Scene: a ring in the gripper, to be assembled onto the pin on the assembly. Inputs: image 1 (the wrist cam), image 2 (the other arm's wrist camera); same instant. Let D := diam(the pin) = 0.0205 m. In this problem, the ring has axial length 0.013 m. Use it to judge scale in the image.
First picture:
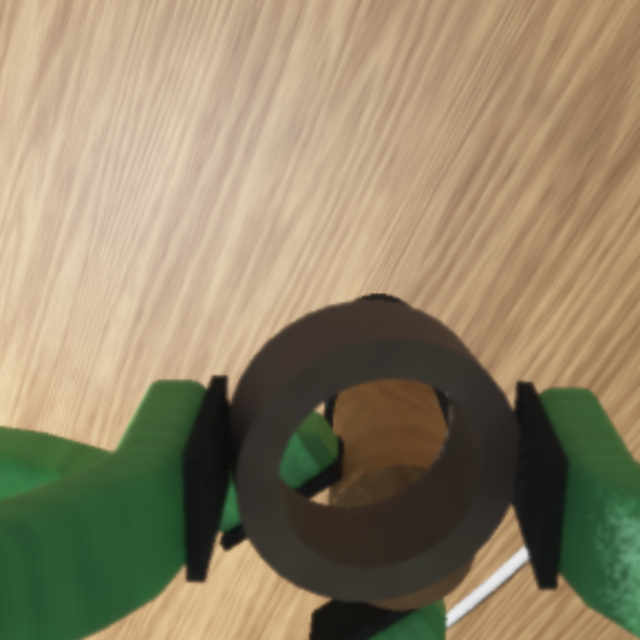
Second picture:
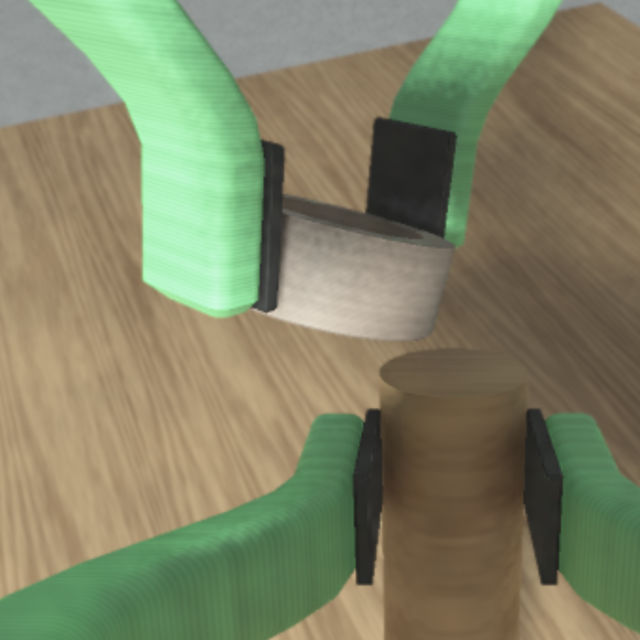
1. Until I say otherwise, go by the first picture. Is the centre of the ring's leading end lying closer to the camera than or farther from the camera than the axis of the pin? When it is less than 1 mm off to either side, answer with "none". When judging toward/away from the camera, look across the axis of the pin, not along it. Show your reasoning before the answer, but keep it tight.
The first picture: leading end at (358, 423), pin at (402, 538)
The second picture: leading end at (321, 304), pin at (453, 371)
Let g be the gap along the axis, d the offset away from the first picture's camera, and s the offset to the right in the first picture
s ≈ -4.3 mm
In the first picture it looks -13.9 mm out along the axis: 0.41 g + 0.91 d + 0.04 s = -13.9
In the second picture it looks 9.2 mm out along the axis: 0.94 g - 0.15 d + 0.3 s = 9.2
Solving: g = 8.2 mm, d = -18.8 mm
=> Closer

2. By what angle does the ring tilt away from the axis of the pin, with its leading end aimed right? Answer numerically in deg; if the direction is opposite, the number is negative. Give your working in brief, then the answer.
Leading end at (358, 423)
10 mm back along its center line: (377, 464)
If it were straight, that would be at (359, 450)
The difference has a component of 17.1 px right
At about 8.92 px/mm, that's 17.1 / 8.92 = 1.9 mm
Its rear end leans asin(1.9 / 10) = 11° that way, so its leading end points left
=> -11

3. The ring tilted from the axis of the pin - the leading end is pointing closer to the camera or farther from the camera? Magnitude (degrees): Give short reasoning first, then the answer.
Leading end at (358, 423)
10 mm back along its center line: (377, 464)
If it were straight, that would be at (359, 450)
The difference has a component of 15.9 px farther from the camera
At about 8.6 px/mm, that's 15.9 / 8.6 = 1.8 mm
Its rear end leans asin(1.8 / 10) = 10° that way, so its leading end points closer to the camera
=> 10° closer
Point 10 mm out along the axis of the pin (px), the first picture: (406, 572)
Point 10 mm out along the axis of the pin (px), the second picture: (454, 300)
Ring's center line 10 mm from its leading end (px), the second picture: (338, 235)
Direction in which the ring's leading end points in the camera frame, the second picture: [-0.25, 0.95, 0.19]
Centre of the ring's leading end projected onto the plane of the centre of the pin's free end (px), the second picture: (323, 358)
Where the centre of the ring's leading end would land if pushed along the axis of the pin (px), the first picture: (358, 404)
